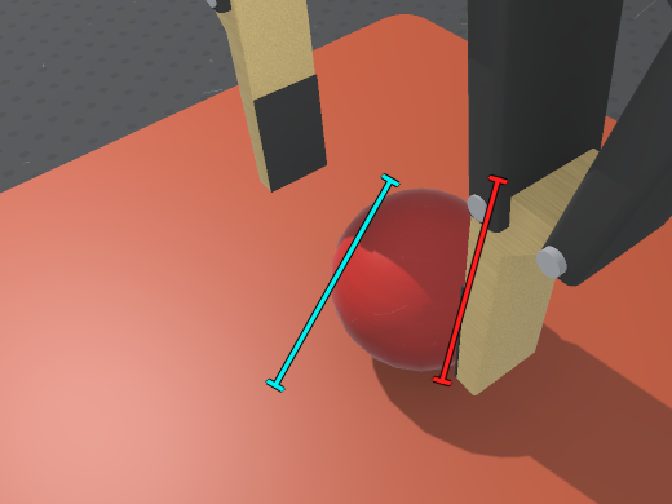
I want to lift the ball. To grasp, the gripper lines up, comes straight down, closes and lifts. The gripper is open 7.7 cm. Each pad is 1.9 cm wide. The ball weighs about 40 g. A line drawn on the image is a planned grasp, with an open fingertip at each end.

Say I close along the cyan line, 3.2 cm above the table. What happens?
It slips out of the fingers as they lift.
